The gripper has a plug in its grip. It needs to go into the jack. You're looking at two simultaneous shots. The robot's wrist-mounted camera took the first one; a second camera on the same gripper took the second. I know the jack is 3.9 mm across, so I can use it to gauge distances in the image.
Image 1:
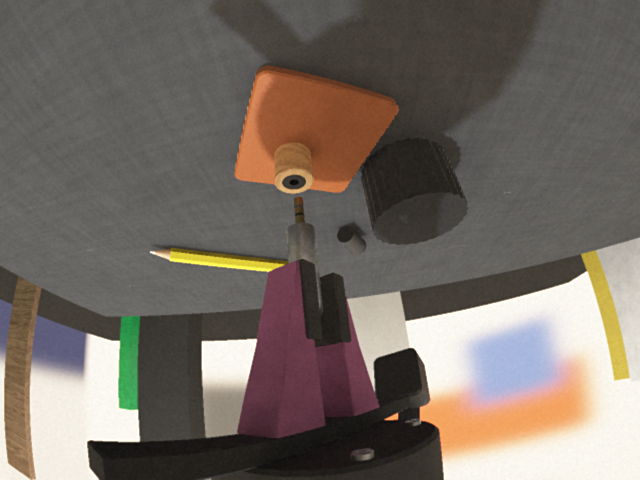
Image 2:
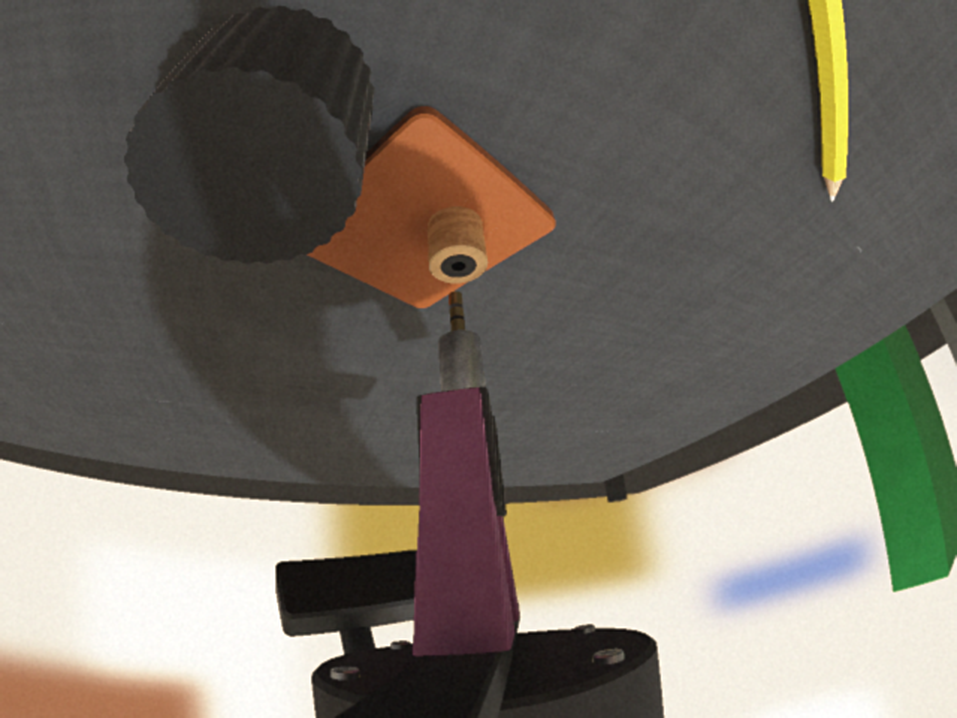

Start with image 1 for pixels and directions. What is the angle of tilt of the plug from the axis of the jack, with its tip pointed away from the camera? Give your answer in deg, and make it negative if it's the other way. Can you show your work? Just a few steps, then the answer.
If it were straight, the plug would be seen about 54° from end-on
It's seen about 54° from end-on
Its back end leans 54 - 54 = 0°
Final answer: 0
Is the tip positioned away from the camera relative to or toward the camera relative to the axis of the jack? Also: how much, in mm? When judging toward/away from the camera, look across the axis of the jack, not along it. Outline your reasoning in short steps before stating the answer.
Image 1: tip at (298, 198), jack at (294, 182)
Image 2: tip at (455, 293), jack at (458, 266)
Let g be the gap along the axis, d the offset away from image 1's camera, and s the offset to the right in image 1
s ≈ 1.2 mm
In image 1 it looks 6.2 mm out along the axis: 0.78 g + 0.63 d = 6.2
In image 2 it looks 6.8 mm out along the axis: 0.77 g - 0.54 d - 0.33 s = 6.8
Solving: g = 8.7 mm, d = -0.9 mm
Final answer: Toward, 0.9 mm
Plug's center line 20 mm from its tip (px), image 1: (301, 244)
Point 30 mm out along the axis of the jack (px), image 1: (298, 249)
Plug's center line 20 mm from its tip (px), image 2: (461, 363)
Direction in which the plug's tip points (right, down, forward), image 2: [-0.10, -0.88, 0.46]
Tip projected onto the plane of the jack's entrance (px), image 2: (452, 267)
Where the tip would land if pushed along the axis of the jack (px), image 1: (297, 180)
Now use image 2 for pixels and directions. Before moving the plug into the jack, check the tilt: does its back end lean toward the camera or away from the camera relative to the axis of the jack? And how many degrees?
0°
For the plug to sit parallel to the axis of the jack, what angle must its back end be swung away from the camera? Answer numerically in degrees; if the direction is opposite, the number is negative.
0
